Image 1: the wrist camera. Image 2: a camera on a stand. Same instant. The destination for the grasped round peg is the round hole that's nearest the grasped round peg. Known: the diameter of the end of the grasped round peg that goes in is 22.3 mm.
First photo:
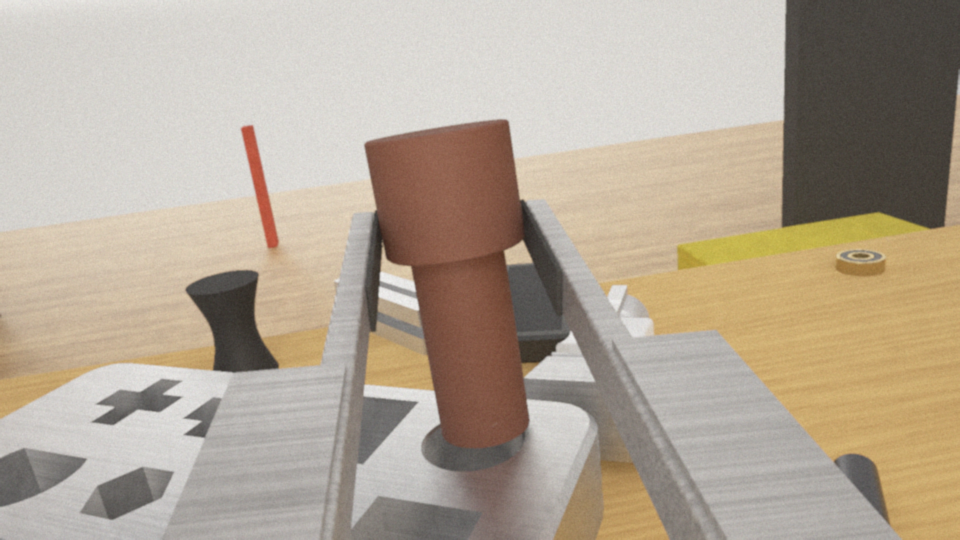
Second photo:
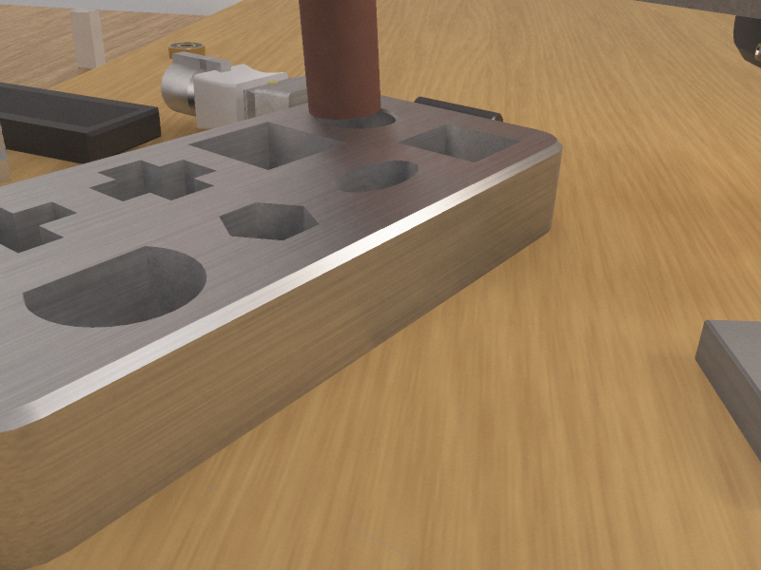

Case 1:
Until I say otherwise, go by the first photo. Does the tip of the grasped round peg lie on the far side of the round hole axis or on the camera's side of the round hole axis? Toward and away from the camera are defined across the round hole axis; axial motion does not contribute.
far side
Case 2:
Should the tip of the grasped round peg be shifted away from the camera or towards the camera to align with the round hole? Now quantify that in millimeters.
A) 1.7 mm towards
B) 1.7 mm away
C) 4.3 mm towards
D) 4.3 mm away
C
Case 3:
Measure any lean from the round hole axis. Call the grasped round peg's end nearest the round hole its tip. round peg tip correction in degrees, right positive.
-2
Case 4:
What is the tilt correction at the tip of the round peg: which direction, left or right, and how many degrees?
Left, 2°
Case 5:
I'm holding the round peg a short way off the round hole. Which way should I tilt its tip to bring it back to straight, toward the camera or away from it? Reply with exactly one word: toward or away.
away
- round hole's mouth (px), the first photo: (472, 440)
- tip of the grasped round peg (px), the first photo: (485, 425)
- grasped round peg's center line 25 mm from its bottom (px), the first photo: (470, 332)
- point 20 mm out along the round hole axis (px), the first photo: (462, 366)
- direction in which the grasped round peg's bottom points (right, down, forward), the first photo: [0.15, 0.96, 0.25]
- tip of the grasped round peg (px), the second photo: (344, 108)
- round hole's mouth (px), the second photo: (355, 116)
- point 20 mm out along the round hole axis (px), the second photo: (356, 48)
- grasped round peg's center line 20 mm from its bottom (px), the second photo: (340, 42)
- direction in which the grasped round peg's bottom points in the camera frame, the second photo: [0.05, 0.88, 0.48]
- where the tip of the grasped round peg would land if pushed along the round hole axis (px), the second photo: (344, 112)
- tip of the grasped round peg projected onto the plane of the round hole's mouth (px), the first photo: (486, 428)
